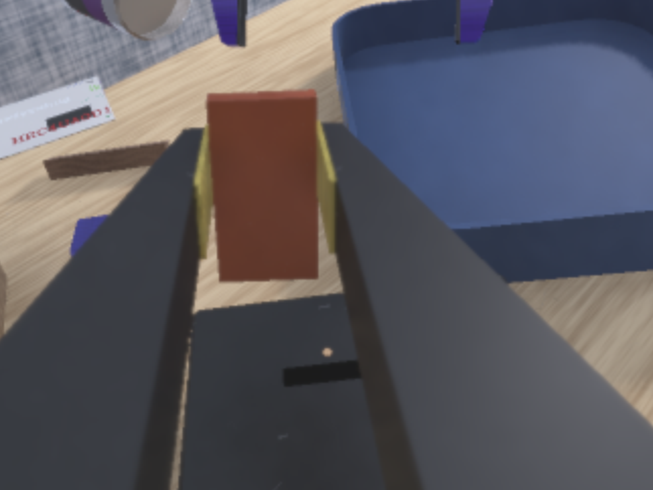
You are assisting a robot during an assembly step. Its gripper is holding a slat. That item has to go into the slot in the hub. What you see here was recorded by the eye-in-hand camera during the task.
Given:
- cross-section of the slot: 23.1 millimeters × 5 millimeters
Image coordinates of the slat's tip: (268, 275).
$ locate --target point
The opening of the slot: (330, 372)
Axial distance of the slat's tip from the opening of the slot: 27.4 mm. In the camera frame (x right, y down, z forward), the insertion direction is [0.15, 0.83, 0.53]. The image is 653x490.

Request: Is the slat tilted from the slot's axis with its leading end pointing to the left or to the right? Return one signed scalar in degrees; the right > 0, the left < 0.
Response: -7

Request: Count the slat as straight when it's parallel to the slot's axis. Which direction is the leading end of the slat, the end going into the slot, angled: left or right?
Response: left

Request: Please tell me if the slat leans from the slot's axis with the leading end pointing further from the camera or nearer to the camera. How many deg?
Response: Nearer, 11 degrees

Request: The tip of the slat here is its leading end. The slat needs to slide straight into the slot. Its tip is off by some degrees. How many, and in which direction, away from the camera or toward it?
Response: 11 degrees, toward the camera.

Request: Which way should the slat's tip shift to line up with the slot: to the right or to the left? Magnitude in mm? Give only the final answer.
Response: Right, 10.2 mm

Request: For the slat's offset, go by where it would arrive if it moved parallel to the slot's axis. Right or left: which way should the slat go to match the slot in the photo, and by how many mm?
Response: Right, 10.2 mm

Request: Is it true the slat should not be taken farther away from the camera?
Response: Yes

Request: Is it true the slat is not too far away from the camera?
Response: No
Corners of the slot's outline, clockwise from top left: (282, 368), (375, 357), (379, 376), (283, 387)
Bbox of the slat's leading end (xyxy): [219, 267, 318, 283]
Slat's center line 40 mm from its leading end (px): (262, 115)
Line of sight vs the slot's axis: 33 degrees
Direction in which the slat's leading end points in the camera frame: [0.04, 0.94, 0.35]
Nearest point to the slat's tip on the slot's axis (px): (318, 298)
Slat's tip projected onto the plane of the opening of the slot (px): (284, 348)
